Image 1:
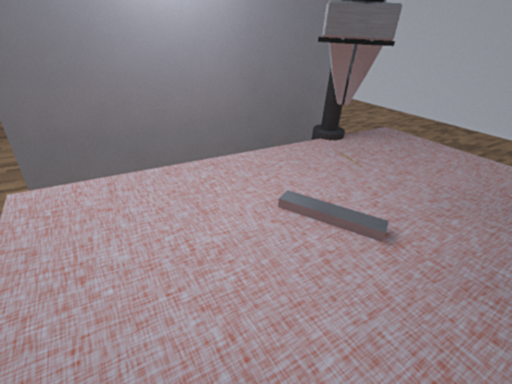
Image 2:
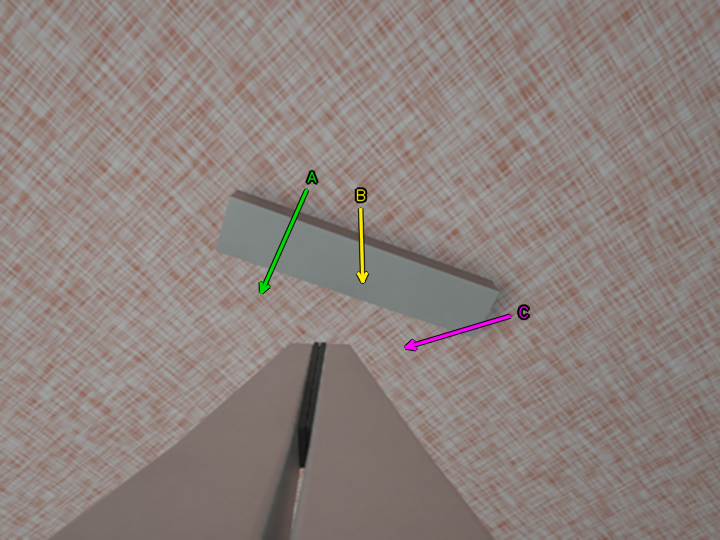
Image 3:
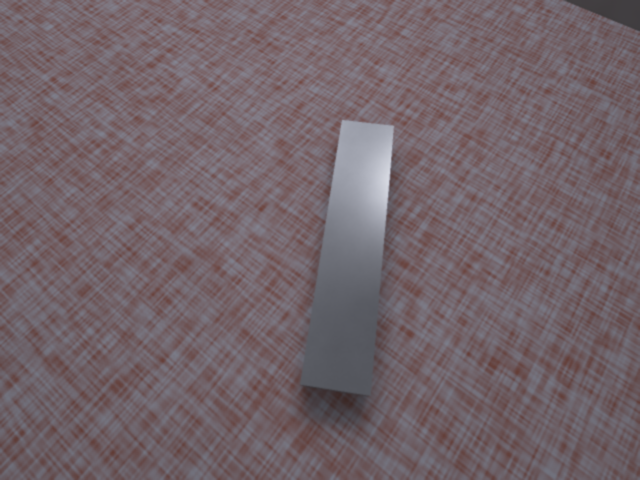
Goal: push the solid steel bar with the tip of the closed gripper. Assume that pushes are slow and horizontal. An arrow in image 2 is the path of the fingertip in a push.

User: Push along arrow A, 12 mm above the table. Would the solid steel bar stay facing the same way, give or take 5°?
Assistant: No.
